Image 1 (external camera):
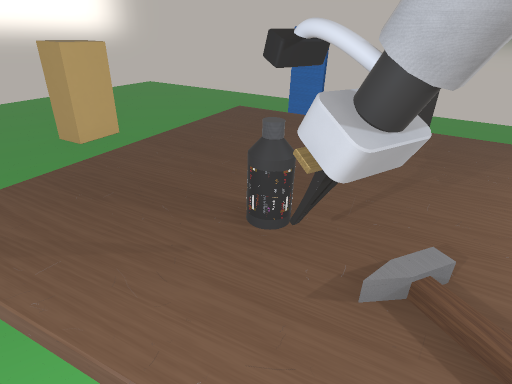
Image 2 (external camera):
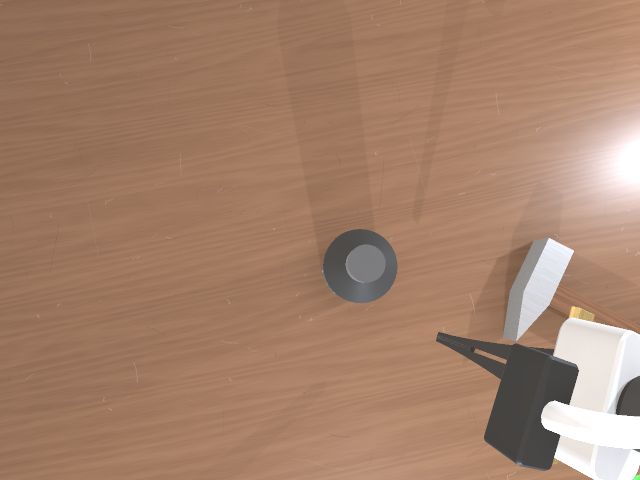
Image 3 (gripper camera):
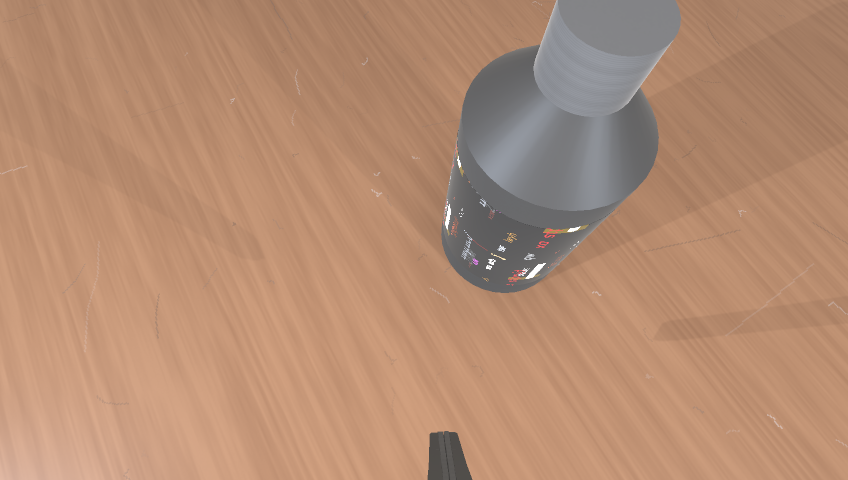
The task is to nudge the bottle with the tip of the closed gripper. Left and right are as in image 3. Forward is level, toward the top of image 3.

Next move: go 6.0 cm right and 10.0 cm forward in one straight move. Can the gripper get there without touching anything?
No.
